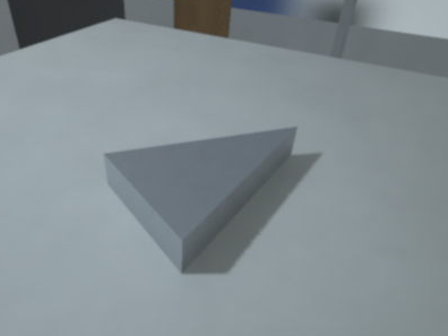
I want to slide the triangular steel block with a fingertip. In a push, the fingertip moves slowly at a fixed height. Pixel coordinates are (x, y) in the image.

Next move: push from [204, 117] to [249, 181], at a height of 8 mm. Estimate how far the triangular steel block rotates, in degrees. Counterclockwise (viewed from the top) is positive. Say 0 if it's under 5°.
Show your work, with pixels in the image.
In the image, it goes mostly down.
The center of mass is at [200, 181].
The push's line passes right of the center of mass.
Pushing down, right of the center of mass, turns it clockwise.
Answer: -35
